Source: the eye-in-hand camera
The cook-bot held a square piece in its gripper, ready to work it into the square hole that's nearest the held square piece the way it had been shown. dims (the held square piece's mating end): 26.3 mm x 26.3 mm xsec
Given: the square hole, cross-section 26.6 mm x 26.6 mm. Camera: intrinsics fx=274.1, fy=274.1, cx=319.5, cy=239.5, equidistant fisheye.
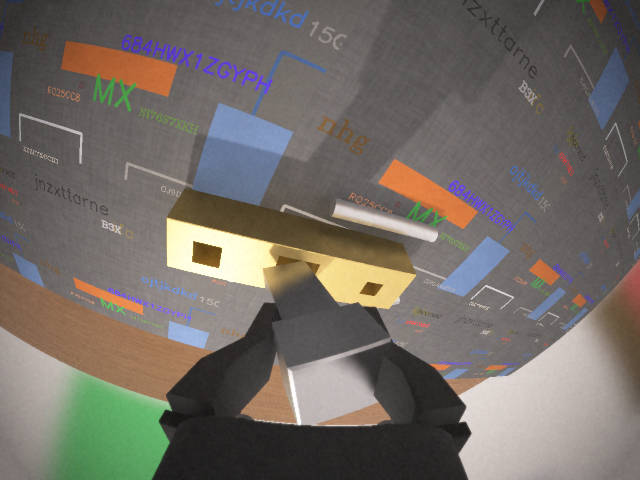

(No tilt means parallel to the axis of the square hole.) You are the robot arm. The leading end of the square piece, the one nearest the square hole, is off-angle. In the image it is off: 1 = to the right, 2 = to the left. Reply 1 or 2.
2
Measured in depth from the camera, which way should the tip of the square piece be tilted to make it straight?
Toward the camera
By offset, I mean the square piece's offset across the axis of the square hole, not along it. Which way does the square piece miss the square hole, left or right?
left
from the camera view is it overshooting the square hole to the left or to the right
to the left
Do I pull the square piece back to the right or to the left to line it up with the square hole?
right
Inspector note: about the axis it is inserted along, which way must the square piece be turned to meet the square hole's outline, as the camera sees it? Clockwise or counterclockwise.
clockwise
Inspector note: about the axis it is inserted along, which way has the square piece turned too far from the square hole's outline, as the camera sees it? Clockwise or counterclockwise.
counterclockwise
